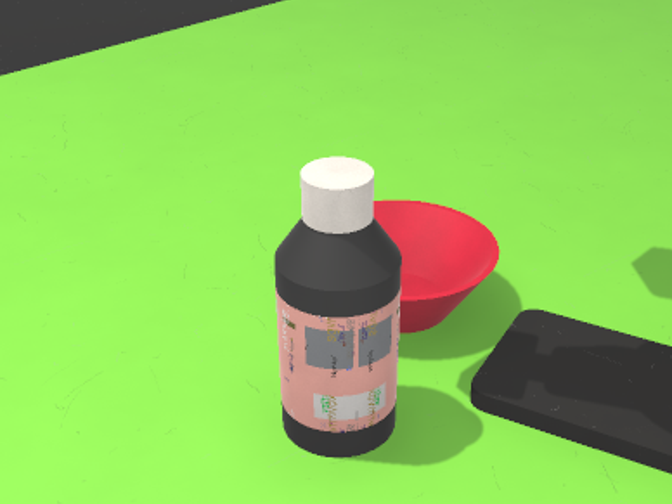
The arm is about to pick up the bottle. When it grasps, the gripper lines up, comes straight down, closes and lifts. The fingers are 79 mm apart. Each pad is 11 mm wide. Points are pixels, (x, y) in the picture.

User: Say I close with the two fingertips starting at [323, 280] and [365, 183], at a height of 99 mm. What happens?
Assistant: It's held firmly, and lifts cleanly.
